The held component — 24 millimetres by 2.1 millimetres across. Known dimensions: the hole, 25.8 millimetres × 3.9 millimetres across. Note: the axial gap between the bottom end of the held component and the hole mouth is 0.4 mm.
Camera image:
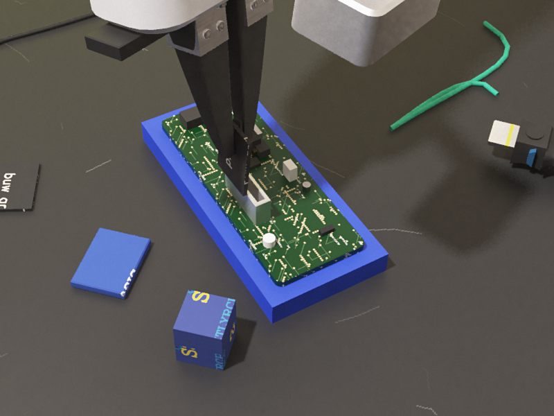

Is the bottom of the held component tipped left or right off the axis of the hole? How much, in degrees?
5 degrees left

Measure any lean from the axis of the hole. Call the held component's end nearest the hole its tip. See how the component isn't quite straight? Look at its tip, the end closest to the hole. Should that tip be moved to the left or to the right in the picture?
Right

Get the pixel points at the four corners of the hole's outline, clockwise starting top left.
[230, 166], [237, 163], [264, 198], [257, 201]

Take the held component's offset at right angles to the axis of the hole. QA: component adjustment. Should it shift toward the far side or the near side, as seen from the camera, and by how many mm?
Near side, 1.5 mm

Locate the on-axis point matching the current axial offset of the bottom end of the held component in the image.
[247, 181]

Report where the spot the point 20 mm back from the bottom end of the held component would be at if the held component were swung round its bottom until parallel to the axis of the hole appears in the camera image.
[230, 148]

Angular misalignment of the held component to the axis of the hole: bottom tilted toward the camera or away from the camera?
toward

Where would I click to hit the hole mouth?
[247, 182]

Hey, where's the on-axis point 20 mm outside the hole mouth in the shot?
[247, 151]

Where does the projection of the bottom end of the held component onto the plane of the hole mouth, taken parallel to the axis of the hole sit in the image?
[231, 180]

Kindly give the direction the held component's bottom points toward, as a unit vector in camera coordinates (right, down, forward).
[-0.10, 0.70, 0.71]

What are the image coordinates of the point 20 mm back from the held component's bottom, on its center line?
[234, 147]

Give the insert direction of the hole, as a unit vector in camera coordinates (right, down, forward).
[-0.01, 0.67, 0.74]

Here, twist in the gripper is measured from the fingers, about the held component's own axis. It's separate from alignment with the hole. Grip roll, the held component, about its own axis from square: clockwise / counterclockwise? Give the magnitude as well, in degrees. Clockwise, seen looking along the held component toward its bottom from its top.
20 degrees clockwise

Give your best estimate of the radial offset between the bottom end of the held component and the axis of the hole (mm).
7.4

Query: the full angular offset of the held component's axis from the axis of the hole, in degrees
5
